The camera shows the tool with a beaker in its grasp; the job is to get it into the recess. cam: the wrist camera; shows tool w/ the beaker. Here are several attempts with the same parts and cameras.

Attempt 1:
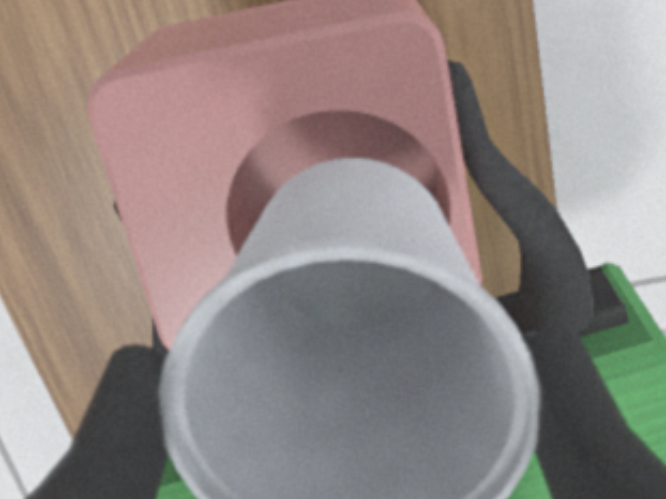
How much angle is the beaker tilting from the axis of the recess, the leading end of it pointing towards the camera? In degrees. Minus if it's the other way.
0
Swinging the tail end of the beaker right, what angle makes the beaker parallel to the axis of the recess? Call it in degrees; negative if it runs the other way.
3

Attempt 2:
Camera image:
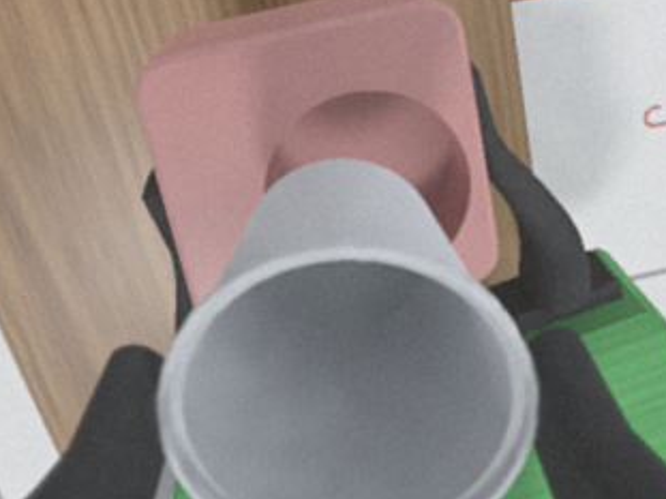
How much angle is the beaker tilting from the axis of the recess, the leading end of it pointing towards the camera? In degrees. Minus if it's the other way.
2
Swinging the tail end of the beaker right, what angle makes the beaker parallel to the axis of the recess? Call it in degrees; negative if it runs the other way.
5

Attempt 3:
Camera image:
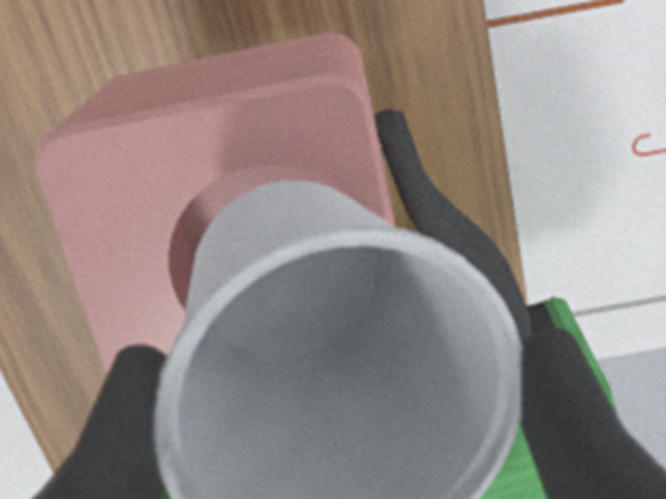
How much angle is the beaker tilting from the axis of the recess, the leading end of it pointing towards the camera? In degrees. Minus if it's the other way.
-7
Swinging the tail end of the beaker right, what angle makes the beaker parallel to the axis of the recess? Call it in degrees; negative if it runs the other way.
-12
